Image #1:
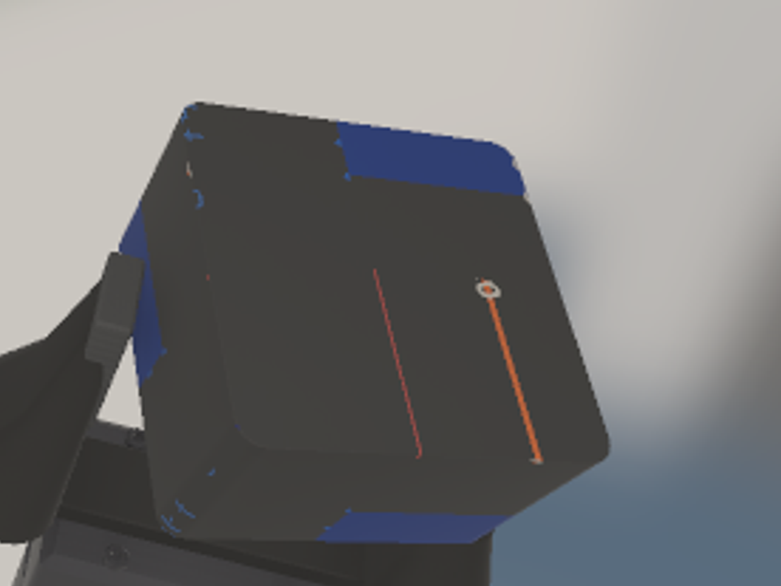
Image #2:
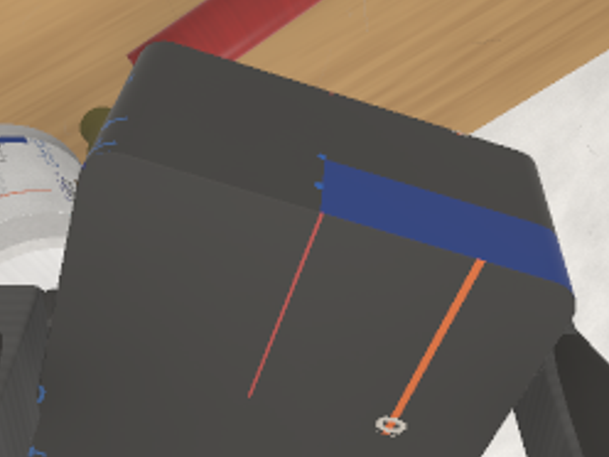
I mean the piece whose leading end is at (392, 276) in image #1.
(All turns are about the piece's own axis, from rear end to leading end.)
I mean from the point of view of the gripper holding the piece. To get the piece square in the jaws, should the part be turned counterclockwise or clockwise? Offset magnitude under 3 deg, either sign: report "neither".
Counterclockwise
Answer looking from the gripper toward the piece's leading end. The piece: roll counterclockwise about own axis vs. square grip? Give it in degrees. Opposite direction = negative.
-16
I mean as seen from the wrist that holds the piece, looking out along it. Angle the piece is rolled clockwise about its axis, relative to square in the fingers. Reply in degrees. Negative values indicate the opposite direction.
16
